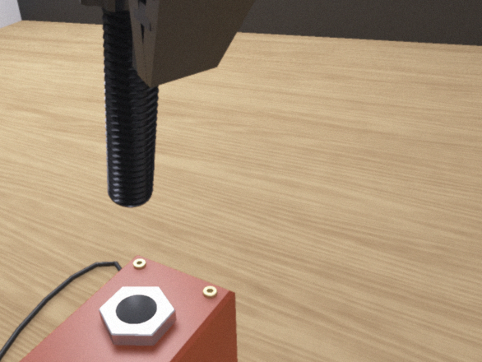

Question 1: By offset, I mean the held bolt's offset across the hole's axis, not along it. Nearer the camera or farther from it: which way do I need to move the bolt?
Nearer the camera.
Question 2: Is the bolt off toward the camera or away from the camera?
away from the camera
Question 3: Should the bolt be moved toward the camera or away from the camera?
toward the camera
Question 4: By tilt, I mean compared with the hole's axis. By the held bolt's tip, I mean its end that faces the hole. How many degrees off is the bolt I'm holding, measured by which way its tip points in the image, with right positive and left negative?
-6.2°
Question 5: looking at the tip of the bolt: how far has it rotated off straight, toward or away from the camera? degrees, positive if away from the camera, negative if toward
+16.5°
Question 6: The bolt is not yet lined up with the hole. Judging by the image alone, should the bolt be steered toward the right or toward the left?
Toward the left
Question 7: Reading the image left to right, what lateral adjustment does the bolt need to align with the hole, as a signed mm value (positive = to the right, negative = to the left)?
-3.4 mm
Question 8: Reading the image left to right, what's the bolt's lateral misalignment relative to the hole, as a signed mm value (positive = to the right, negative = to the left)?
+3.4 mm
